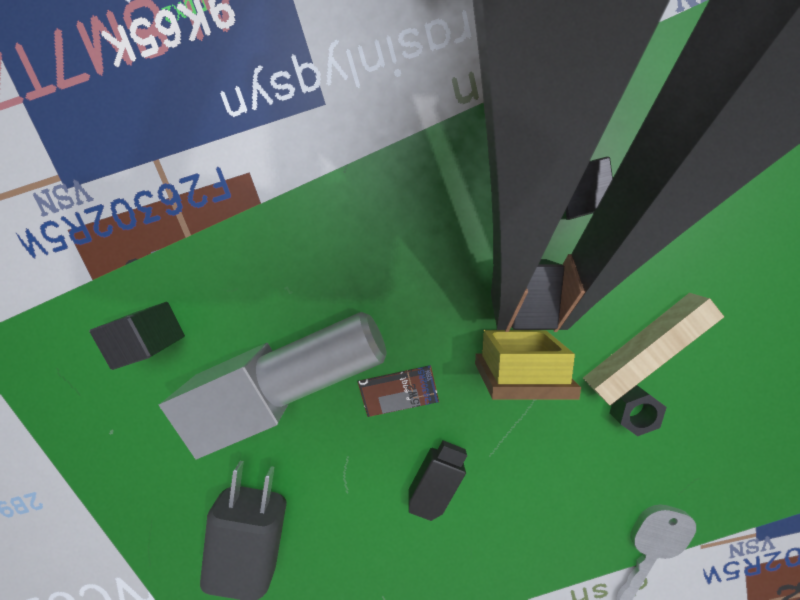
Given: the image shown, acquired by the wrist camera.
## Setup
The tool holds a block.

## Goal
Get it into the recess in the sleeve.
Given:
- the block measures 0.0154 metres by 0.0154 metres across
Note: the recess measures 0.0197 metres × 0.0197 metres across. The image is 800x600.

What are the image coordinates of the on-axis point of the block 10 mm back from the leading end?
x=530, y=295

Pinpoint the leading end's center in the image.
x=527, y=323

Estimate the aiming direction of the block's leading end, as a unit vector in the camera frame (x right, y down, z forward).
[0.00, 0.97, 0.24]

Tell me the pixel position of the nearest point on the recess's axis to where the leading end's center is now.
x=526, y=323

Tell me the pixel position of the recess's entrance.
x=525, y=341

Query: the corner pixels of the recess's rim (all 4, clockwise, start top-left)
x=490, y=332, x=542, y=332, x=564, y=351, x=505, y=351

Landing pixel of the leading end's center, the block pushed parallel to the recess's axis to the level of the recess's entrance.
x=526, y=340

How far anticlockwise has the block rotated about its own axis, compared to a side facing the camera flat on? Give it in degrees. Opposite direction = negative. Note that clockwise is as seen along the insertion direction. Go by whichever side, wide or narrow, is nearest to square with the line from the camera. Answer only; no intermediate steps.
20.0

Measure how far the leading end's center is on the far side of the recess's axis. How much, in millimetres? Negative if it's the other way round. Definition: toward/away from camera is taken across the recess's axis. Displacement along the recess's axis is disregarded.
0.5

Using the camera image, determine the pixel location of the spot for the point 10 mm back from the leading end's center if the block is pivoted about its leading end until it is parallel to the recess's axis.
x=530, y=295
